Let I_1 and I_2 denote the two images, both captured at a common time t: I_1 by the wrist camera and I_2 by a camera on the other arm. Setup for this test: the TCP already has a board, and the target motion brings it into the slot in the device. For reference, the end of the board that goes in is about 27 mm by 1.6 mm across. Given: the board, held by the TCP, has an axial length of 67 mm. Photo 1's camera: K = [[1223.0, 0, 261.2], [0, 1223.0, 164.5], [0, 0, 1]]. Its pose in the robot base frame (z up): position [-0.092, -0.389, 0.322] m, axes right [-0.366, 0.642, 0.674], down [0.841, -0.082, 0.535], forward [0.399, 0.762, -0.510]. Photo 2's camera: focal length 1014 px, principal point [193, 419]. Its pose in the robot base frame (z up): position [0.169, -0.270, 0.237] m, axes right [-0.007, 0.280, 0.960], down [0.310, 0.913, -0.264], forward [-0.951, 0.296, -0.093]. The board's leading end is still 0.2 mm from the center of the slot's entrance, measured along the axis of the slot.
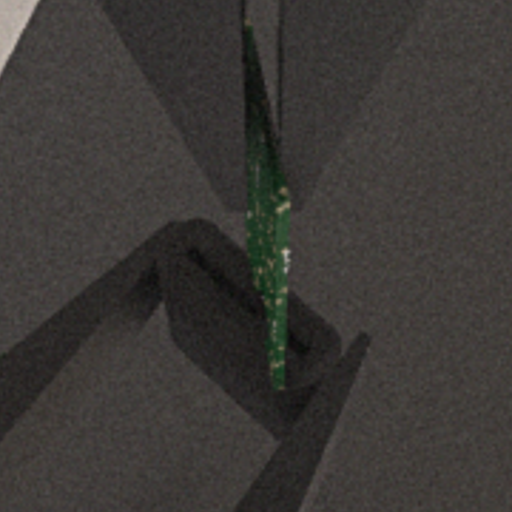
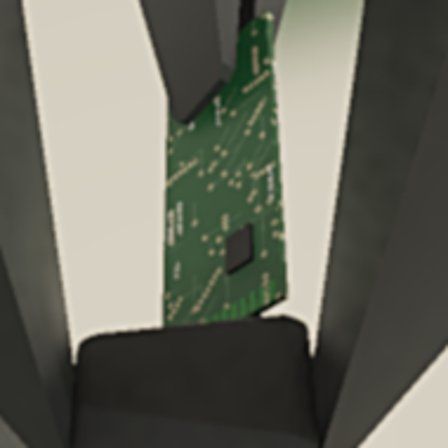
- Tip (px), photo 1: [264, 315]
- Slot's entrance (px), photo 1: [245, 299]
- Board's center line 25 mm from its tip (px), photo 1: [263, 251]
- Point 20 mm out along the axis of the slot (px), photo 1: [243, 248]
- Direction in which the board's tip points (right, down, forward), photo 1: [0.00, 0.49, 0.87]
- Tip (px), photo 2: [221, 335]
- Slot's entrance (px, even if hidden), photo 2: [194, 338]
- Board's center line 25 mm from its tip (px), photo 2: [219, 217]
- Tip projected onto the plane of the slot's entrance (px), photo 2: [221, 336]
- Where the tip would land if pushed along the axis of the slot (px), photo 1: [264, 315]
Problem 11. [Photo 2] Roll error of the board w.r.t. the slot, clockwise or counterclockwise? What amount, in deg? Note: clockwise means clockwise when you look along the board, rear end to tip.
36° clockwise
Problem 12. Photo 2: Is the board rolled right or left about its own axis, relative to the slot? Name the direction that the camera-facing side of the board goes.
Left
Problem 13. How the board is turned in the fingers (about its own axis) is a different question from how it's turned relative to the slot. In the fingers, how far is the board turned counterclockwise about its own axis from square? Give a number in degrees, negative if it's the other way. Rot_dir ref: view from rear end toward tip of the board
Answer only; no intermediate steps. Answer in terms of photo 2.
10
